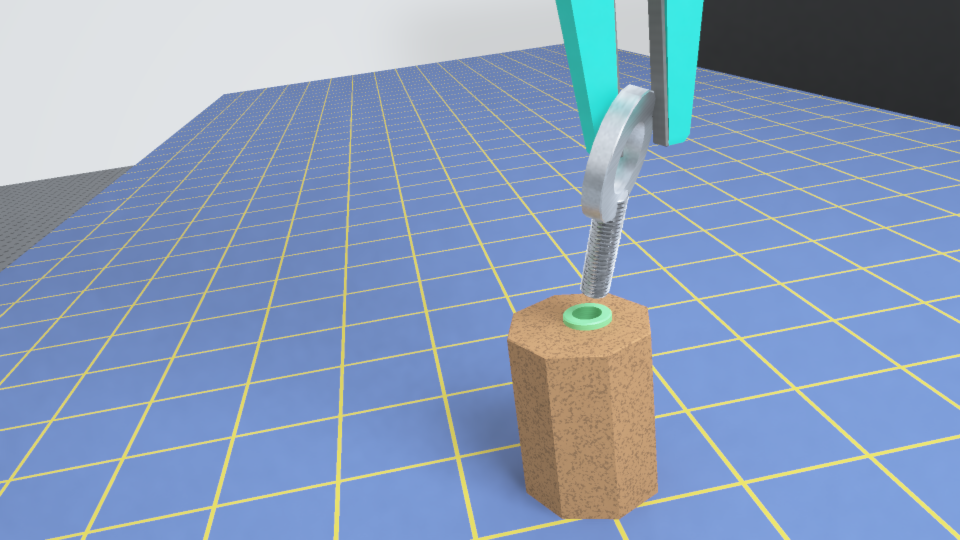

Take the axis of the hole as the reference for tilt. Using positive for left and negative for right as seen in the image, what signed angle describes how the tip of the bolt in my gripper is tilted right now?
11°
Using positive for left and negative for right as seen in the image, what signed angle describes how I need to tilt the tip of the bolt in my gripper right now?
-11°
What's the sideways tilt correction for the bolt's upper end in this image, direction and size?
Left, 11°
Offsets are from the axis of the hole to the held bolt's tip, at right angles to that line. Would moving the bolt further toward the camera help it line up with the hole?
No
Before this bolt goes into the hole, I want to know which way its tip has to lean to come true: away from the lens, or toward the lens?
Toward the lens
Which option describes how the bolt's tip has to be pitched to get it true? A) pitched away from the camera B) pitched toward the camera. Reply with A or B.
B
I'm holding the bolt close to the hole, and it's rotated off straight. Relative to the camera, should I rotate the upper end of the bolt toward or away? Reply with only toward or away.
away
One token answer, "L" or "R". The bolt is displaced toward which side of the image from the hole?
R
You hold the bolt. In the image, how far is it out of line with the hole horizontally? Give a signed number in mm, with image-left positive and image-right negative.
-3 mm
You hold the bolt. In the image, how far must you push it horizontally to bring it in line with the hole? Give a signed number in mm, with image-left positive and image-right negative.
+3 mm
